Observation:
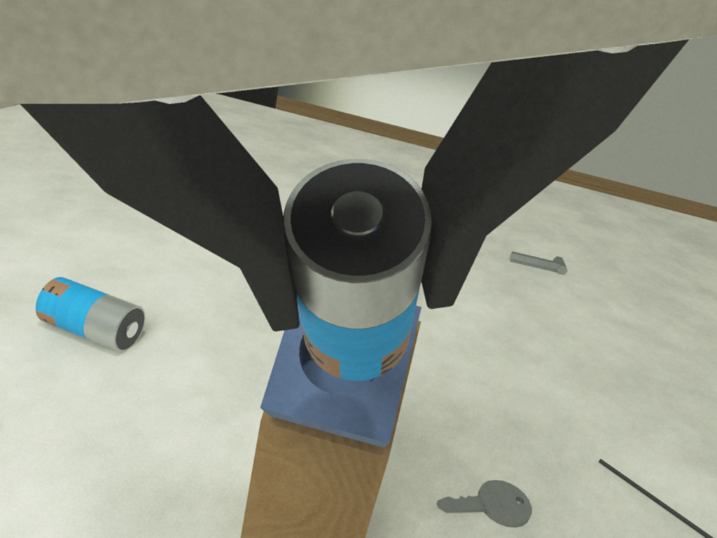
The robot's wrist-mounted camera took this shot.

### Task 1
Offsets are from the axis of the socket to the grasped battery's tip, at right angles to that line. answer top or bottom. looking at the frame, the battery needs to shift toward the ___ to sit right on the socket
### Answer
top
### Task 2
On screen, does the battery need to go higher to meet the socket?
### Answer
Yes
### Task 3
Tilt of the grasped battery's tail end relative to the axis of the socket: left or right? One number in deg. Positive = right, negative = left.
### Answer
-1
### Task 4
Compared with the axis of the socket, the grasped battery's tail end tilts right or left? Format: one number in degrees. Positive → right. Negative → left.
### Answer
-1
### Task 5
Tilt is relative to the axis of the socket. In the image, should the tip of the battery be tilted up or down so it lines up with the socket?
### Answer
up
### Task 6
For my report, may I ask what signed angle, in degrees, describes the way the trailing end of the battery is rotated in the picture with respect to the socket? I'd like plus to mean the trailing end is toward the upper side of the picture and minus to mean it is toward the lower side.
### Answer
+10°
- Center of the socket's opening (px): (341,351)
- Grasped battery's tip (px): (356,330)
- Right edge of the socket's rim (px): (383,351)
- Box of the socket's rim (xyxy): [299, 310, 383, 394]
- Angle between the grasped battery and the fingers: 1°
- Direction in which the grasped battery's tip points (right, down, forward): [-0.01, 0.49, 0.87]
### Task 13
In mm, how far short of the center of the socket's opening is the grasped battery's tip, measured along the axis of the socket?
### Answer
Unclear when looking along the axis: roughly 36 to 56 mm. A look from the side would help.
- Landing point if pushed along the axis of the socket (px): (353,361)
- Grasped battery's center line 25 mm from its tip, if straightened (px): (359,302)
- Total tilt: 10°
